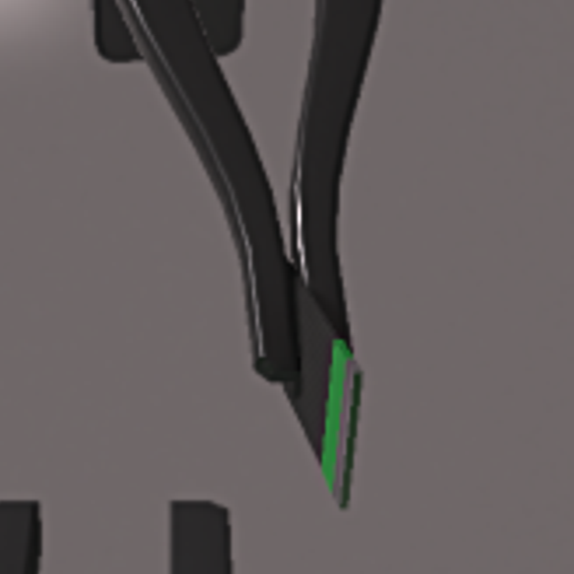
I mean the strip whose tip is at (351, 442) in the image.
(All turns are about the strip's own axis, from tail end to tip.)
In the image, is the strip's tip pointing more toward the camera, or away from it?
Toward

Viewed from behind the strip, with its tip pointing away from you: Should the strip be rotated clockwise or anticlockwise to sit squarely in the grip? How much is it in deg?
Clockwise, 4 degrees
